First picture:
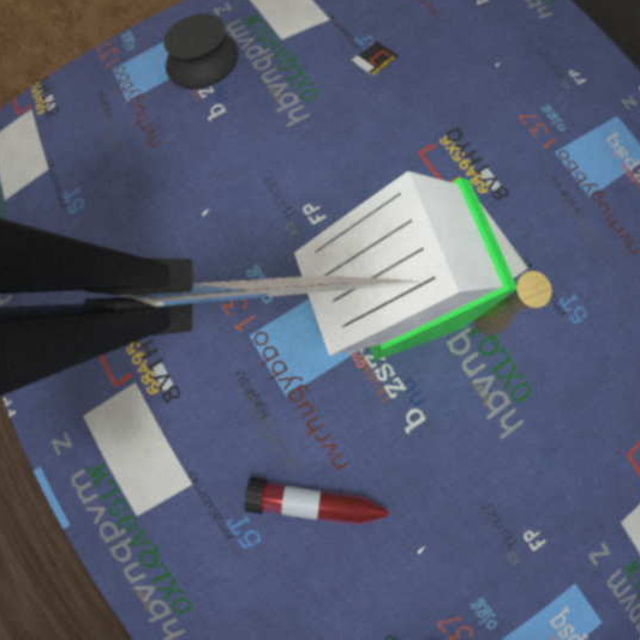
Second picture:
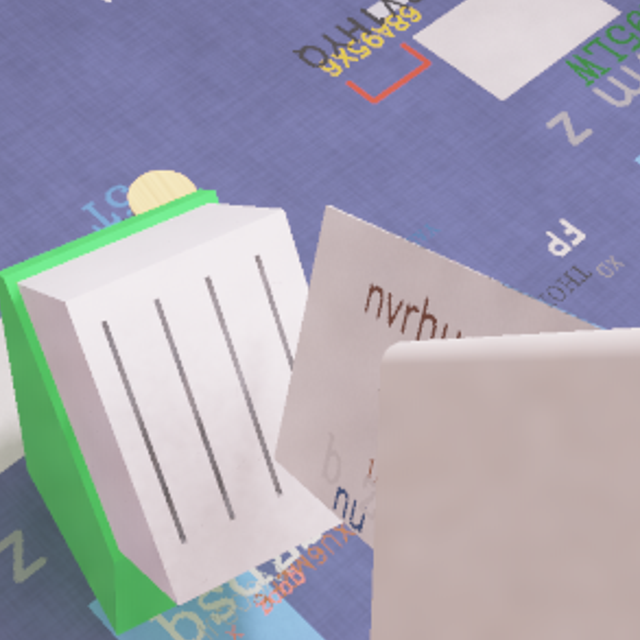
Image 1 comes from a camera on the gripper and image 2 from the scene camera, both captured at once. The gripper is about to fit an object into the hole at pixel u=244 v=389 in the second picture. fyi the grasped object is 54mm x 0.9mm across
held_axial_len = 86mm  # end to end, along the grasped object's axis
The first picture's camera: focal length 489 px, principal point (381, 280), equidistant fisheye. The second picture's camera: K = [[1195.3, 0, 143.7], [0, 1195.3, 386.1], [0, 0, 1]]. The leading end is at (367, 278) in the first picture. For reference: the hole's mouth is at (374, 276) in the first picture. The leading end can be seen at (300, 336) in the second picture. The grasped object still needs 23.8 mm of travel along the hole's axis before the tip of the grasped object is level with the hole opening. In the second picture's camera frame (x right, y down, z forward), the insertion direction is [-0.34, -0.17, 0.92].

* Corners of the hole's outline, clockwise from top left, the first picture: (333, 299), (421, 247), (422, 250), (334, 302)
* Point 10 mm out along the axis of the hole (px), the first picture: (359, 277)
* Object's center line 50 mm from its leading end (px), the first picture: (243, 287)
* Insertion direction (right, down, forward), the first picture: [0.61, -0.03, 0.79]
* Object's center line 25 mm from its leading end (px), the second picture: (362, 378)
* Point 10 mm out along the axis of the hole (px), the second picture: (264, 397)
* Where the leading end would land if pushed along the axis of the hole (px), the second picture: (250, 321)
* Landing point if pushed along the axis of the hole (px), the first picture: (404, 277)
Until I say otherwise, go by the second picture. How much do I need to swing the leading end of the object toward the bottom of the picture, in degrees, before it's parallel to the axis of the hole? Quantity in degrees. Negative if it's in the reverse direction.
9
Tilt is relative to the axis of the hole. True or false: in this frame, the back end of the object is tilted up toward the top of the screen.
False
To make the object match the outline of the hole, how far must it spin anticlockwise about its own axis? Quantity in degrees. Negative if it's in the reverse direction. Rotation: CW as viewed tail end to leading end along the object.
26
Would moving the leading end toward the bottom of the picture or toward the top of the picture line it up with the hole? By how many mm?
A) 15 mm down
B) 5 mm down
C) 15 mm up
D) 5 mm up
A
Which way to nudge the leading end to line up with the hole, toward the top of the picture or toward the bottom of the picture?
Down
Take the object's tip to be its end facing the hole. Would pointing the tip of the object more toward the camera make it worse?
Yes
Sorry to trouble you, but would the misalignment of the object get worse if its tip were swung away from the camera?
No
